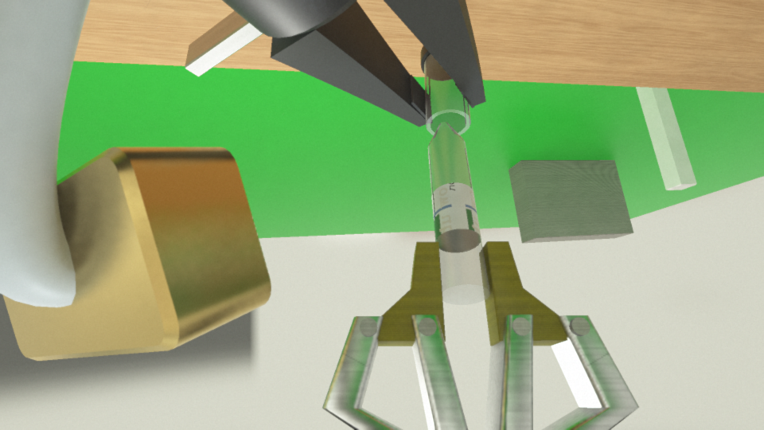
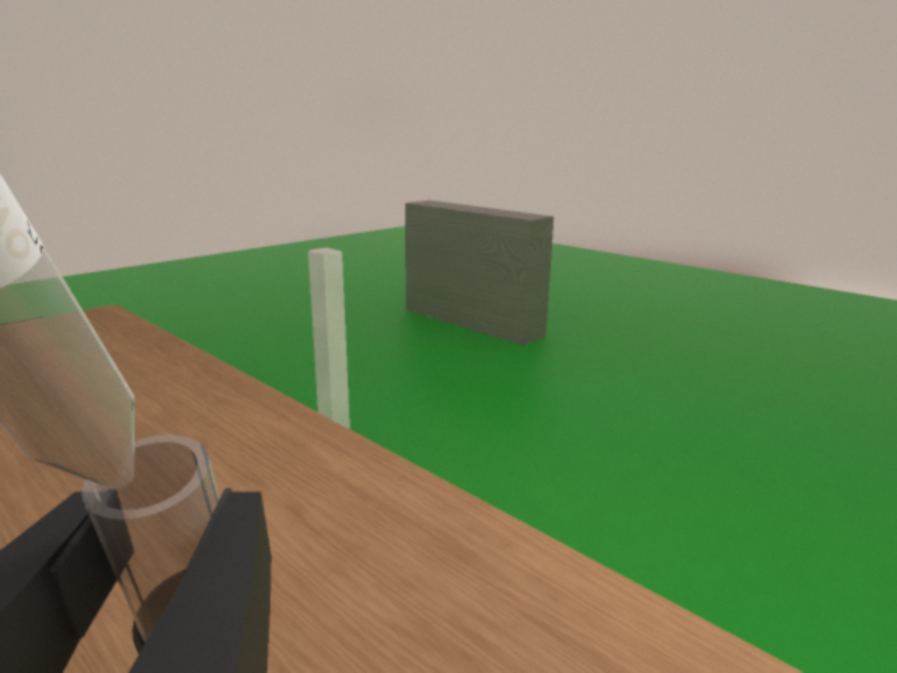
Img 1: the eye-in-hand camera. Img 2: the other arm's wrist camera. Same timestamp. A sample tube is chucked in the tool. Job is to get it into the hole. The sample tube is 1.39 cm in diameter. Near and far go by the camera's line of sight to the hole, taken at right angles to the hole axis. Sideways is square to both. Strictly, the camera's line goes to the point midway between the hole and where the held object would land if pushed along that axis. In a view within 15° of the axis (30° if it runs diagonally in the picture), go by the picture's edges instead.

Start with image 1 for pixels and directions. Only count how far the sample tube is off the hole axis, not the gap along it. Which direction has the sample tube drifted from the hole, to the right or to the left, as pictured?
It has drifted to the left.

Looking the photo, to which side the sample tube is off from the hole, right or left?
Left

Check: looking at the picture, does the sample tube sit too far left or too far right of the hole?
Too far left

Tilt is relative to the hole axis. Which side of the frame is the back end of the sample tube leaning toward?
Right

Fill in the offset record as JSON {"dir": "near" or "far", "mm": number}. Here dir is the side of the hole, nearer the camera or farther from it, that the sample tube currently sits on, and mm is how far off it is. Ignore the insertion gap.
{"dir": "near", "mm": 5.3}

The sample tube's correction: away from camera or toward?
Away from the camera.

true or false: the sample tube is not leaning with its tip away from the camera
false

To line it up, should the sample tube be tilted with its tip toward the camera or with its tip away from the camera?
Tilt it 10° with its tip toward the camera.

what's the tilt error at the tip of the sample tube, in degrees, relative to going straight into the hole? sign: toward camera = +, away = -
-10°
